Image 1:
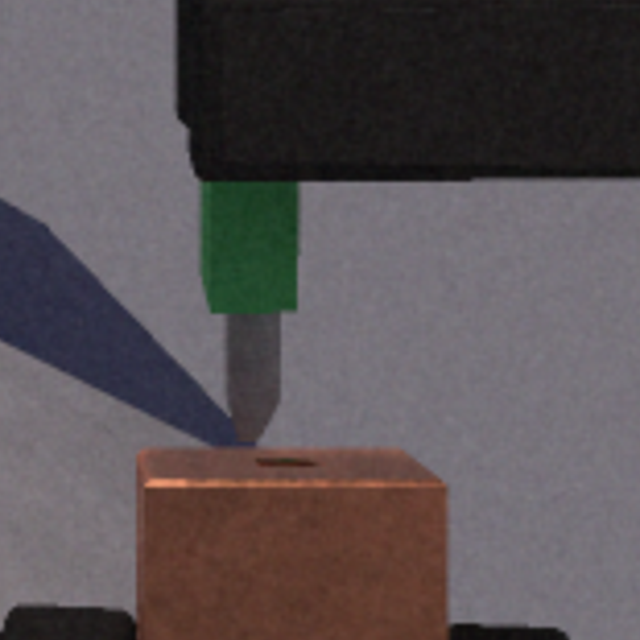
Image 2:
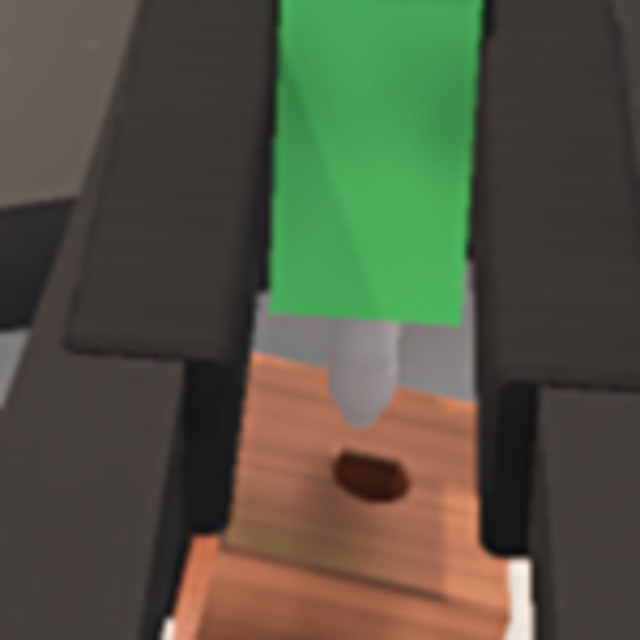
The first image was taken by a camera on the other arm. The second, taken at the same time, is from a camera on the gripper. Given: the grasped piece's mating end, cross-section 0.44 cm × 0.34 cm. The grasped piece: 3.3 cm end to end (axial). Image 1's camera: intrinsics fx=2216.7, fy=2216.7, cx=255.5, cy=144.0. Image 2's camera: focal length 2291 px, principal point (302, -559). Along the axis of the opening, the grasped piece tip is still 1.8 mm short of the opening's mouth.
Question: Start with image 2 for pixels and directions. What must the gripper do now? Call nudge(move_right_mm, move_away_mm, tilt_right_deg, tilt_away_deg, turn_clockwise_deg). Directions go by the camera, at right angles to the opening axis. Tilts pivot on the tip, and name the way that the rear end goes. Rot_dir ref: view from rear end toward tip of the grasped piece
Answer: nudge(1.6, -2.3, 11, 1, 0)
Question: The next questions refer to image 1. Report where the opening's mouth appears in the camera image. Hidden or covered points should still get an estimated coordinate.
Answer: (283, 462)
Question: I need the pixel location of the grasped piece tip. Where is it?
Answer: (246, 437)
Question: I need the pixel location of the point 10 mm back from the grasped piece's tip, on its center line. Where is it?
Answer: (246, 284)
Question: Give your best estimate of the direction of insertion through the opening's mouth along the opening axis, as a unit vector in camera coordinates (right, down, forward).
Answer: [-0.01, 1.00, -0.03]
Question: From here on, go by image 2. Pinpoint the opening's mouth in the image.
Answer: (370, 472)
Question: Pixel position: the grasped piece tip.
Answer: (359, 419)
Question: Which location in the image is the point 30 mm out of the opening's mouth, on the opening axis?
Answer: (482, 75)
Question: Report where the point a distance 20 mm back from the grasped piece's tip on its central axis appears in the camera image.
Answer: (373, 150)
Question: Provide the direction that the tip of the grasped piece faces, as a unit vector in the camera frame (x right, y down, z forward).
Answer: [-0.04, 0.96, 0.27]
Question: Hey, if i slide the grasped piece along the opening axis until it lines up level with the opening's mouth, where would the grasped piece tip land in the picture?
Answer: (353, 441)
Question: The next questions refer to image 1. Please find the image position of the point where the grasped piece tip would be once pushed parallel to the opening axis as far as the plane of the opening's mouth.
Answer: (245, 464)
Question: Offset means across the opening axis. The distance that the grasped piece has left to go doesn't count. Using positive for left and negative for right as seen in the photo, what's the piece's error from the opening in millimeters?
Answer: +2.4 mm
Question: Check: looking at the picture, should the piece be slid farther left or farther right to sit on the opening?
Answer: Farther right
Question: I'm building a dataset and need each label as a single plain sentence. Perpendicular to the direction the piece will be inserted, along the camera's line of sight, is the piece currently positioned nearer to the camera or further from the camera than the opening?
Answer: It is positioned nearer to the camera.
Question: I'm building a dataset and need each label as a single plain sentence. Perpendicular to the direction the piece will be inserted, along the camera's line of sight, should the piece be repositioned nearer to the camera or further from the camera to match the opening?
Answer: It should be repositioned further from the camera.
